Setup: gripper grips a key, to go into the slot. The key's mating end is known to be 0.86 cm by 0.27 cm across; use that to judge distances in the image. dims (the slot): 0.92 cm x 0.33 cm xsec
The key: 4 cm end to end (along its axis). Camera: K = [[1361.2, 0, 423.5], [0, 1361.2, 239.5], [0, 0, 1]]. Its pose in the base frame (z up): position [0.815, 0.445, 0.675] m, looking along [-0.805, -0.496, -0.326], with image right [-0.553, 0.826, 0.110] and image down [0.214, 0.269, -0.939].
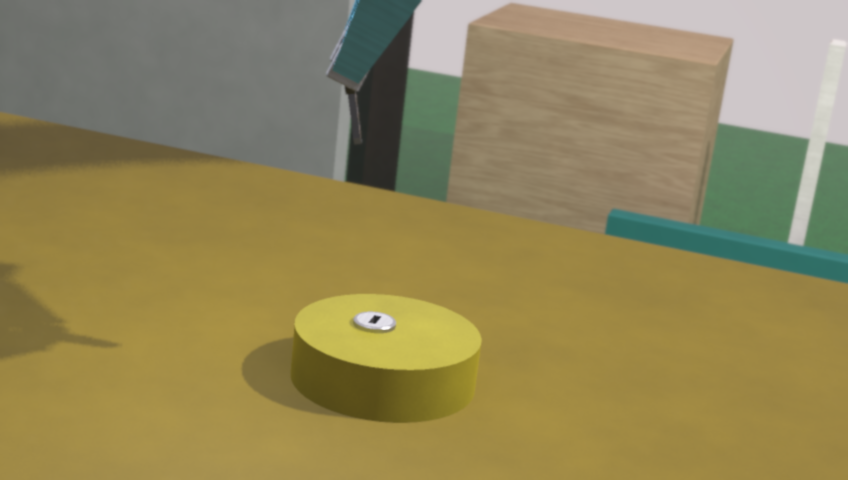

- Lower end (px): [358, 143]
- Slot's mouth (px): [374, 319]
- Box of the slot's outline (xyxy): [367, 314, 382, 324]
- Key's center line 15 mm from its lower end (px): [353, 105]
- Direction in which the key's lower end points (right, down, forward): [0.11, 0.95, 0.28]
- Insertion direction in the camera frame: [-0.11, 0.94, 0.33]
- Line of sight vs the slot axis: 67.4 degrees
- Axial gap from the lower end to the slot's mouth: 7.41 cm
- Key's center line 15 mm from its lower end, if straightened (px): [361, 105]
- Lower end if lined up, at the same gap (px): [393, 145]
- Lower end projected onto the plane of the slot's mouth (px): [340, 319]
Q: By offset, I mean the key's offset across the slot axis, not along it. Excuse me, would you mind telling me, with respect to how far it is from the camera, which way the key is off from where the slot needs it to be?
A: Too near the camera
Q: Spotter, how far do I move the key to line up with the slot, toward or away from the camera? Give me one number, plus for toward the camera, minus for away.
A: -3.0 mm
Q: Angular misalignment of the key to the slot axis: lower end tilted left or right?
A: Right
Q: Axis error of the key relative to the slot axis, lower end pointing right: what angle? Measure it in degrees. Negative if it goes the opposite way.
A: 12.5
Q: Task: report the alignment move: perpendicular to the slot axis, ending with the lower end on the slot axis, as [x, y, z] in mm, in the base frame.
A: [-10.2, 9.8, 0.0]
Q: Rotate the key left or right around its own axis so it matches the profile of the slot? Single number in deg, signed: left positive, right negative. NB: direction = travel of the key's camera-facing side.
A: 15.7
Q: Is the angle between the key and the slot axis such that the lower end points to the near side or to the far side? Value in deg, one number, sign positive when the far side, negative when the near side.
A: -2.8
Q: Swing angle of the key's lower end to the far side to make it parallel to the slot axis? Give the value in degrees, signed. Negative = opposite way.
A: 2.8
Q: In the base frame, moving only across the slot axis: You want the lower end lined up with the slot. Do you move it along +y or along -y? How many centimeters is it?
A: 0.98 cm +y
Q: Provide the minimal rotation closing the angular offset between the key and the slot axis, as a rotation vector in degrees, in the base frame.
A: [-12, -5, 0]
